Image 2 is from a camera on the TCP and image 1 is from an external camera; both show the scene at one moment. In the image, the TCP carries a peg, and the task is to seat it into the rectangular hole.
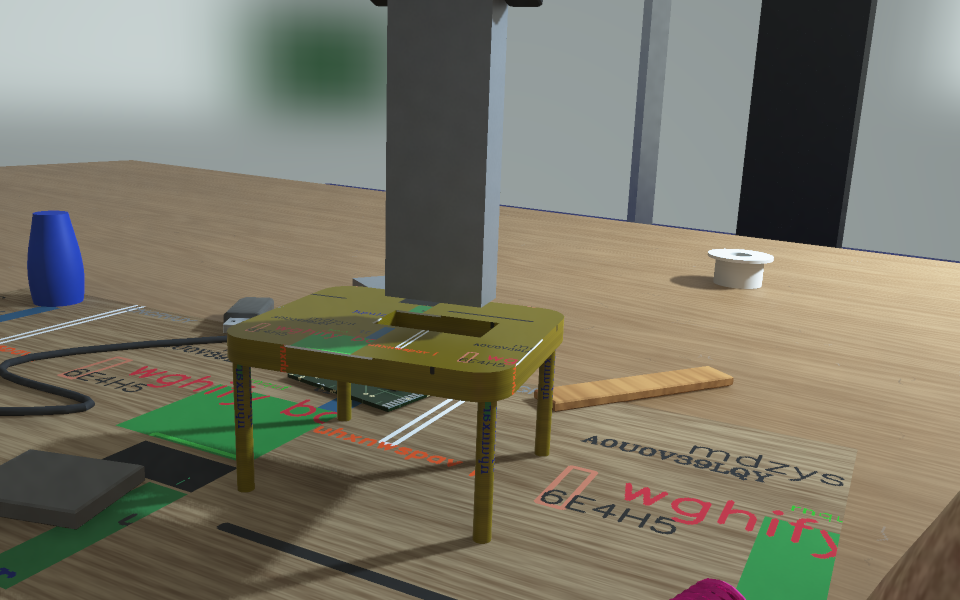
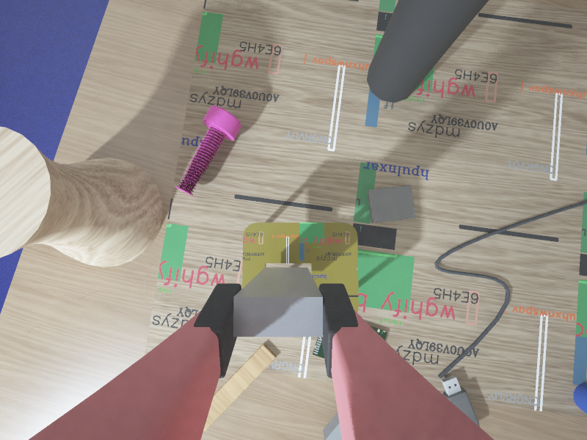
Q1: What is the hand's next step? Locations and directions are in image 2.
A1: It's lined up and straight, so slide it straight in.
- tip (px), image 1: [440, 297]
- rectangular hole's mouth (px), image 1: [436, 323]
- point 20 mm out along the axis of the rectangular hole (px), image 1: [437, 257]
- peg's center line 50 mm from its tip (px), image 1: [445, 124]
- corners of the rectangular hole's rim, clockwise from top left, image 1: [371, 323], [396, 309], [499, 323], [480, 337]
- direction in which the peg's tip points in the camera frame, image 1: [-0.04, 0.97, 0.25]
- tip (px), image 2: [286, 276]
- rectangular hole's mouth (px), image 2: [288, 275]
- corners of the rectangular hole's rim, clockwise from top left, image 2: [264, 263], [311, 263], [311, 287], [264, 287]
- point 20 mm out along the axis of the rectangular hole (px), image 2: [287, 279]
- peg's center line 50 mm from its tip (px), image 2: [283, 289]
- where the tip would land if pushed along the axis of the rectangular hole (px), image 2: [286, 275]
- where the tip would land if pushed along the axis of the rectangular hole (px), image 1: [439, 323]
